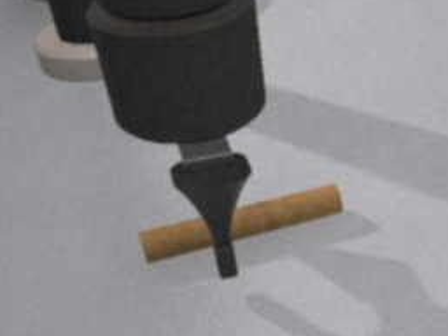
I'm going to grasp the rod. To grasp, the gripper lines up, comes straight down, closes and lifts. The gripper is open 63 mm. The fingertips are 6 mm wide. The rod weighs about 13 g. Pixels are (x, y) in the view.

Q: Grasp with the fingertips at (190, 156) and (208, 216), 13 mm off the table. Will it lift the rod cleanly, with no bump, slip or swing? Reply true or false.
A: false
